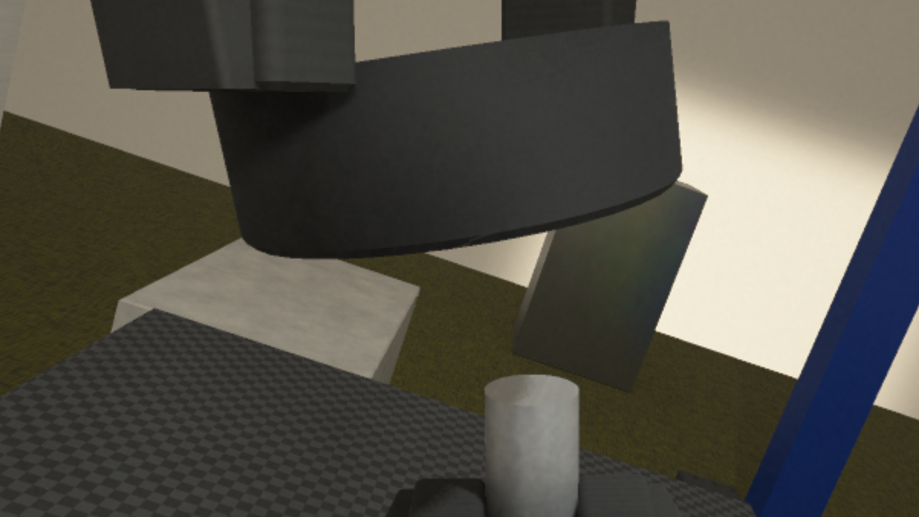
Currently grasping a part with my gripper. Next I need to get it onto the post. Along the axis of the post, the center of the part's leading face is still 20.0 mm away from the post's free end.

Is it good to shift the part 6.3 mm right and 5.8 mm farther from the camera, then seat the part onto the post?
Not yet. Swing the part's back end 8° right and 3° farther from the camera, pivoting on its leading end. Then make that move, and slide it straight on.
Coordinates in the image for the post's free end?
[531, 389]
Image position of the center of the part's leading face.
[465, 203]
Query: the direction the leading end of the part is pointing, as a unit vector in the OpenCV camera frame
[0.14, 0.96, 0.24]
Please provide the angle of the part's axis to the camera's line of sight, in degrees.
81
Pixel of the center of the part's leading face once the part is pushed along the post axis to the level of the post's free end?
[468, 410]
